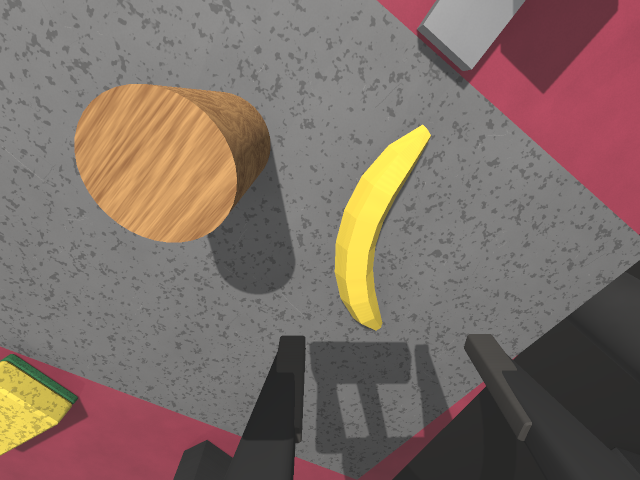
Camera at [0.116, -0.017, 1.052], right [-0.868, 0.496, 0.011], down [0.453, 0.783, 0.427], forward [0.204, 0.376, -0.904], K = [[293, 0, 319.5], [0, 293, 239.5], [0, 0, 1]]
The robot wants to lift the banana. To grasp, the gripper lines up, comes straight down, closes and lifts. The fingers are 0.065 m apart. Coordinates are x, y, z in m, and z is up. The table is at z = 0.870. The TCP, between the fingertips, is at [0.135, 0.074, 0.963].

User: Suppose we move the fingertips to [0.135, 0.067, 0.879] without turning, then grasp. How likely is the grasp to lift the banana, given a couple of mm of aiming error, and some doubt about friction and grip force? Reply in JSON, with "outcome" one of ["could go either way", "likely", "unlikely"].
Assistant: {"outcome": "could go either way"}
